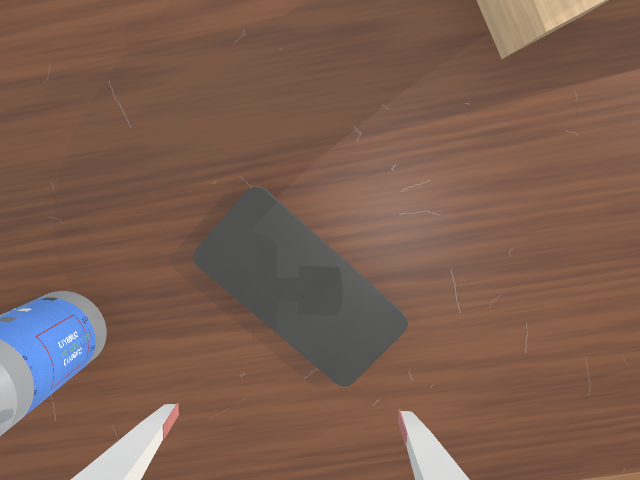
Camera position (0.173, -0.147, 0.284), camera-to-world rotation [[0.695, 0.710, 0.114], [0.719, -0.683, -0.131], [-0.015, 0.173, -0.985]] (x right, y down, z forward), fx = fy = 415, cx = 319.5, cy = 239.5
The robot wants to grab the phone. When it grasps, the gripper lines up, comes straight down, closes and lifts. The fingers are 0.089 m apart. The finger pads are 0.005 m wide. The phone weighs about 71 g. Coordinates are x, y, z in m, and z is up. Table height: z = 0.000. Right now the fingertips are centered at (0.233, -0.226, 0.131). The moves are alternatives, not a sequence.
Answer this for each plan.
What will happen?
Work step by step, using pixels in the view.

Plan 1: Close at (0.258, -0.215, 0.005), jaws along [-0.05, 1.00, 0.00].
Open fingertips: (298, 366) and (384, 279)
Their height above the table: 0.005 m
Way in: clear.
The fingers overlap it by 0.003 m from their tips.
Width at the pads: 0.069 m
Once gripped, the pads press on it head-on.
Weight: about 71 g
Center of mass: (302, 289), 0.037 m horizontally from the middle of where it's gripped
The pads can hold that.
Answer: It's held firmly, and lifts cleanly.

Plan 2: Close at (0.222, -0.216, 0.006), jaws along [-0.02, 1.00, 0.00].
Open fingertips: (259, 332) and (348, 244)
Their height above the table: 0.006 m
Way in: clear.
The fingers overlap it by 0.003 m from their tips.
Width at the pads: 0.069 m
Once gripped, the pads press on it head-on.
Weight: about 71 g
Center of mass: (302, 289), 0.001 m horizontally from the middle of where it's gripped
The pads can hold that.
Answer: It's held firmly, and lifts cleanly.

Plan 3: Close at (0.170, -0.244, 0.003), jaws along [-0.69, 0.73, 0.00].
Open fingertips: (222, 323) and (223, 199)
Their height above the table: 0.003 m
Way in: clear.
The fingers overlap it by 0.005 m from their tips.
They meet a corner or a slope.
That's too steep for friction to hold.
Answer: It slips out as the fingers close.

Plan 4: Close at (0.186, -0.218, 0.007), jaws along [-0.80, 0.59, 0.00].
Open fingertips: (255, 189) and (275, 316)
Their height above the table: 0.007 m
Way in: a finger hits the phone at (258, 188).
Answer: A finger hits the phone on the way in.

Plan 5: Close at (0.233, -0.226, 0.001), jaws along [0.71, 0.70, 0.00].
Open fingertips: (242, 304) and (367, 307)
Their height above the table: 0.001 m
Way in: a finger hits the phone at (368, 314).
Answer: A finger hits the phone on the way in.
